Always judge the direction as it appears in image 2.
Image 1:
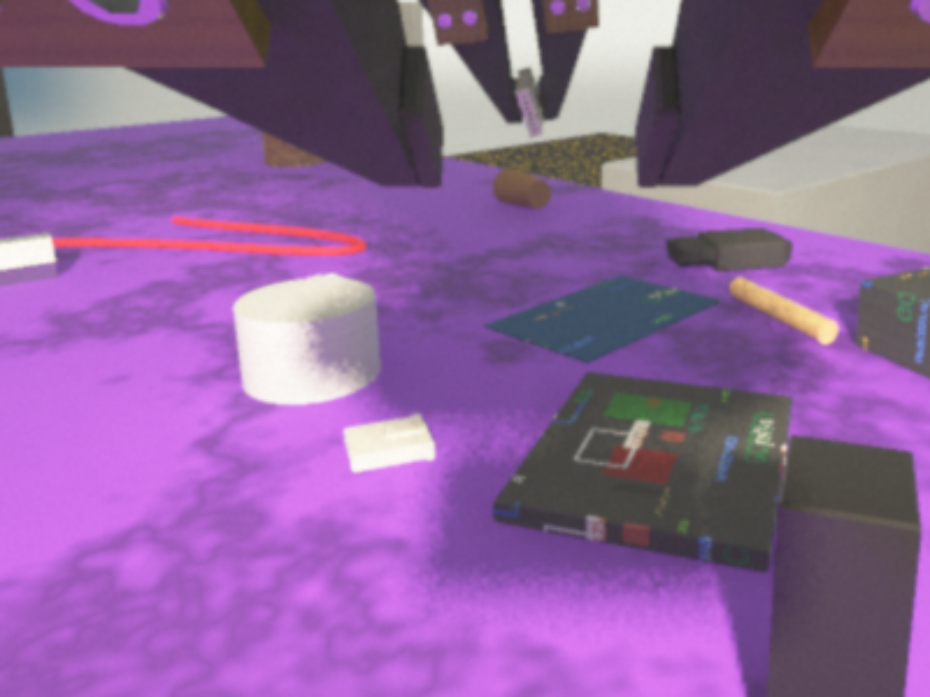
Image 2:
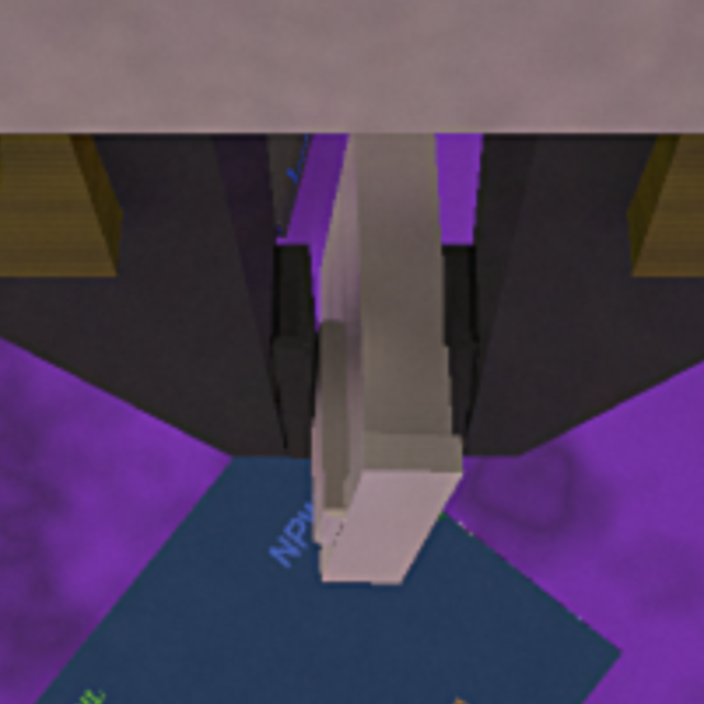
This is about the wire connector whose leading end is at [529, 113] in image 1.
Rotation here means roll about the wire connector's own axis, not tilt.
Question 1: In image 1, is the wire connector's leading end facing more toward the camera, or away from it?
Toward
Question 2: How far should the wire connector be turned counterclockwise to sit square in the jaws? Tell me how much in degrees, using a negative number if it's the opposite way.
9
